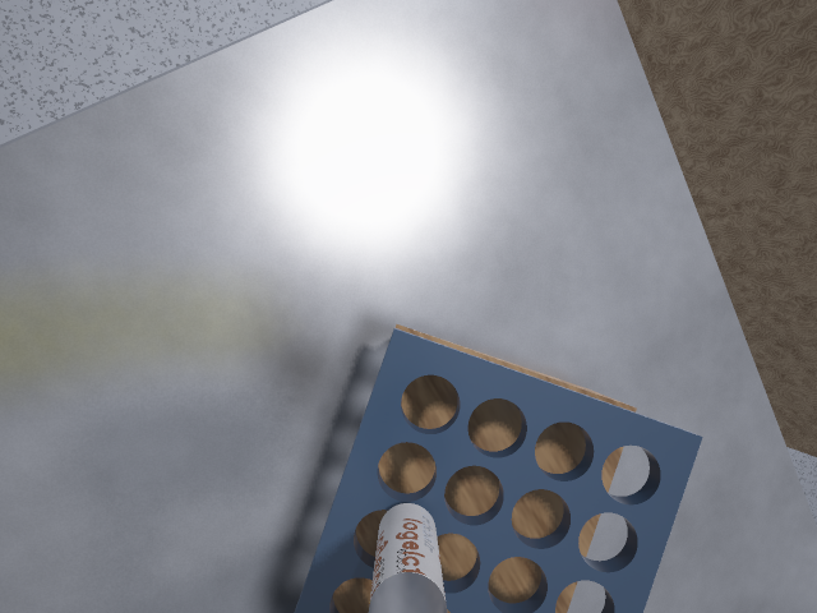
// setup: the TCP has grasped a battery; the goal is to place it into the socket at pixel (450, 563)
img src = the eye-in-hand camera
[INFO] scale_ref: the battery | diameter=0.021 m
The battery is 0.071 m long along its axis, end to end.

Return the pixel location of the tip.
(407, 531)
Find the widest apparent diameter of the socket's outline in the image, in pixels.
60
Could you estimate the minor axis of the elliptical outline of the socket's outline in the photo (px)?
59
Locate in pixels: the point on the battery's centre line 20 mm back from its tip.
(407, 566)
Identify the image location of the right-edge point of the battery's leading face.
(435, 528)
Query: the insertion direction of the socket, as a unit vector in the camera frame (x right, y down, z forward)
[-0.01, 0.01, 1.00]
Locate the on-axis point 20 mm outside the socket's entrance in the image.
(457, 602)
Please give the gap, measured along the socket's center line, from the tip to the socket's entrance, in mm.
2.8
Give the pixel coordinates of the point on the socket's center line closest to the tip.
(451, 568)
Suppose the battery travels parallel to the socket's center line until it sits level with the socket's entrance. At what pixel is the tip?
(407, 527)
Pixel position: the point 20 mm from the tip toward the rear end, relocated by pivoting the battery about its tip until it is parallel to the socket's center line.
(407, 566)
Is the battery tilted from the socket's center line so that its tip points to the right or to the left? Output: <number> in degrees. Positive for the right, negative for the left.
0.0
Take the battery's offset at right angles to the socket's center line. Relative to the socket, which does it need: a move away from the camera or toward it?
away
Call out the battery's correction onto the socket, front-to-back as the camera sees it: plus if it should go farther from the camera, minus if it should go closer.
+15.0 mm
